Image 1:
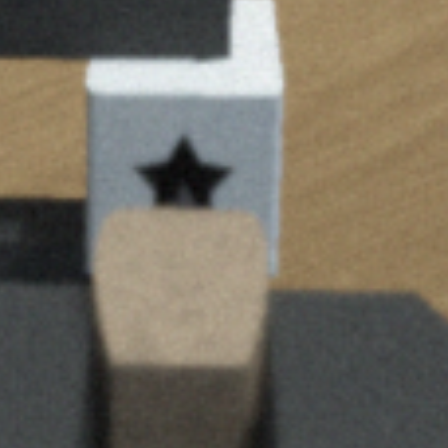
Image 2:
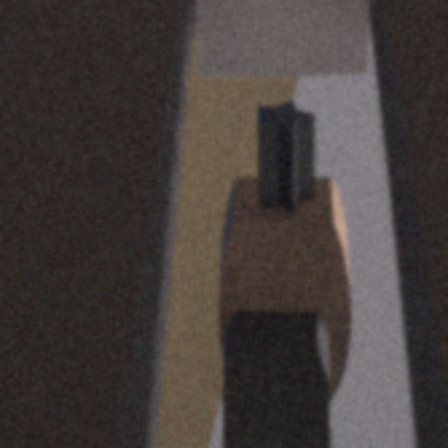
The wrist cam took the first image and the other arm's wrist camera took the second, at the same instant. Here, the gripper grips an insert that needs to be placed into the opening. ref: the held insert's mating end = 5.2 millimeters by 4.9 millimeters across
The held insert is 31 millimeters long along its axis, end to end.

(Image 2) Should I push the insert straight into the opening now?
Yes. It's lined up and straight, so guide it straight in.
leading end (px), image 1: x=182, y=223
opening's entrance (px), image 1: x=183, y=184
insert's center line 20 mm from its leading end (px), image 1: x=179, y=353
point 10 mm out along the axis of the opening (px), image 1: x=182, y=238
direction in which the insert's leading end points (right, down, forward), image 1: [0.01, -0.26, 0.96]
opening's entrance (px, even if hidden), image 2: x=282, y=39
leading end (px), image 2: x=283, y=114
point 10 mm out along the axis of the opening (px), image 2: x=283, y=140
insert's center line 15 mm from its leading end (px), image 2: x=284, y=252
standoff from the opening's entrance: 7 mm
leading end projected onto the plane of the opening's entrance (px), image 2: x=282, y=39
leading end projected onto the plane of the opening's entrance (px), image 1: x=183, y=184

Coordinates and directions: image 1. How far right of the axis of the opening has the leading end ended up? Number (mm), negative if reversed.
0
